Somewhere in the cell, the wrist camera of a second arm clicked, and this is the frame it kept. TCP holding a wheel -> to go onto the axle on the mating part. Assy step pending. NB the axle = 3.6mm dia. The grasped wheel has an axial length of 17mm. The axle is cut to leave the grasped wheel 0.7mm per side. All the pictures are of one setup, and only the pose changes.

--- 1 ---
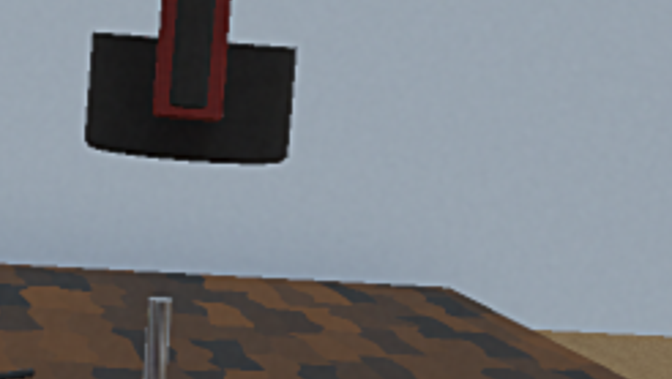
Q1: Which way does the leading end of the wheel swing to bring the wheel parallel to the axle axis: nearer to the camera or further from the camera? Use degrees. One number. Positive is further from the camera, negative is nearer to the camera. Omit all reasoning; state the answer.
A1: 0
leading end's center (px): [185, 153]
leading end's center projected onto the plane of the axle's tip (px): [173, 302]

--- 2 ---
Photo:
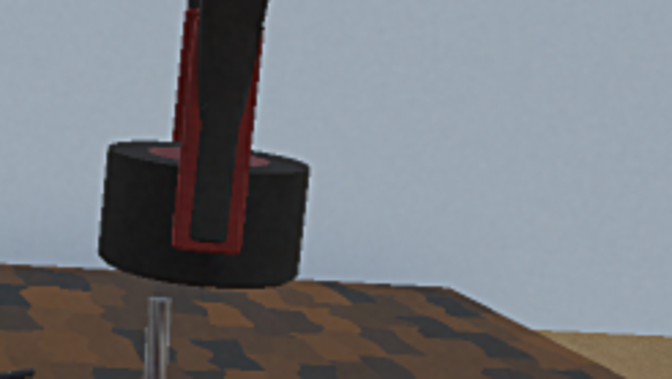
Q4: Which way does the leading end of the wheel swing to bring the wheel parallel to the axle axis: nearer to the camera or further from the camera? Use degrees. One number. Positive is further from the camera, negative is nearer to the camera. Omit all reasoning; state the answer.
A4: -2
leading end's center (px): [197, 266]
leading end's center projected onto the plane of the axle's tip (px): [194, 301]
